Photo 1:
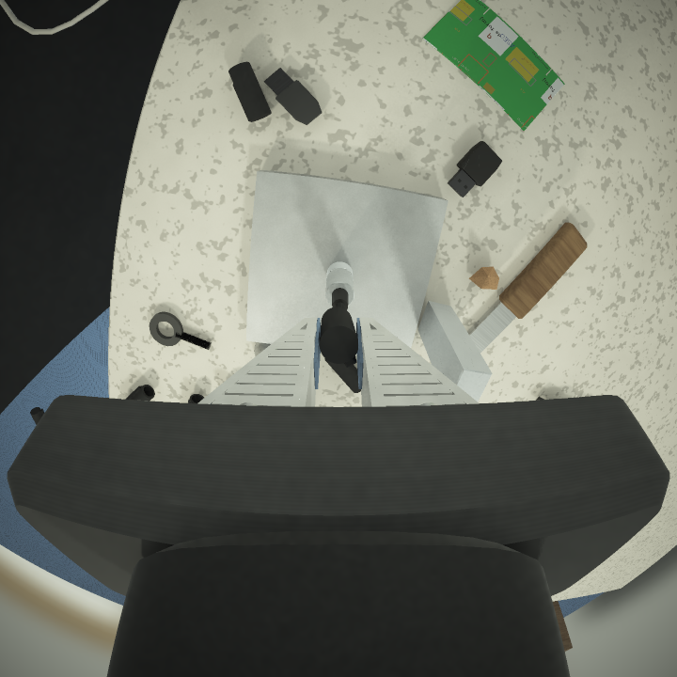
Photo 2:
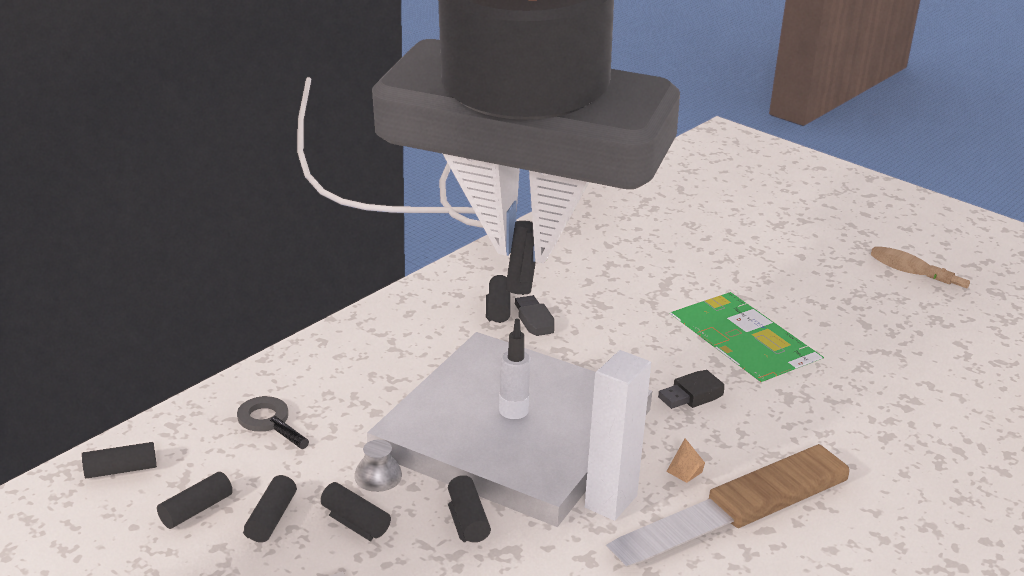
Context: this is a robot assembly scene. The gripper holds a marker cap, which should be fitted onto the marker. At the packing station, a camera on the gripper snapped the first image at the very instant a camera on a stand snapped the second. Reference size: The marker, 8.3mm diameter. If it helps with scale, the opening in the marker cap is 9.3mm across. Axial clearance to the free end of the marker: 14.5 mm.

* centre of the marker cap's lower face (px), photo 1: (336, 322)
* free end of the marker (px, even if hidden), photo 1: (340, 314)
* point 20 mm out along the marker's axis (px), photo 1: (340, 336)
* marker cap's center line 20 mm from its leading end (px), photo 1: (338, 334)
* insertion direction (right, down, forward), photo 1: [0.00, -0.49, 0.87]
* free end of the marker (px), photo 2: (517, 319)
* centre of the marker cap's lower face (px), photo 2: (518, 290)
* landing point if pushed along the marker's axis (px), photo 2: (517, 315)
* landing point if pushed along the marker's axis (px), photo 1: (336, 307)

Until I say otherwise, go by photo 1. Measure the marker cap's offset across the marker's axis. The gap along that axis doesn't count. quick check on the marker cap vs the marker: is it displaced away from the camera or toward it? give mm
toward the camera, 3.6 mm

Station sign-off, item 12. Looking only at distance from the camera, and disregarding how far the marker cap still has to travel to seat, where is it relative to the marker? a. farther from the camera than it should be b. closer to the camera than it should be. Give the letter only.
b

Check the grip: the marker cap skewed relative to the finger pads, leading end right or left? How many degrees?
2° left

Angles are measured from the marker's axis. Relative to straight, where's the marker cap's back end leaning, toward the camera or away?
It's leaning toward the camera.

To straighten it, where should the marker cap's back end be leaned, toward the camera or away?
It should be leaned away from the camera.

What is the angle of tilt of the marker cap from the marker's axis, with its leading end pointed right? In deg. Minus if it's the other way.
-2

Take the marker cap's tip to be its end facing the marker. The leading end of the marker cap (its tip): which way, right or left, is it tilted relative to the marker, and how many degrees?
Left, 2°
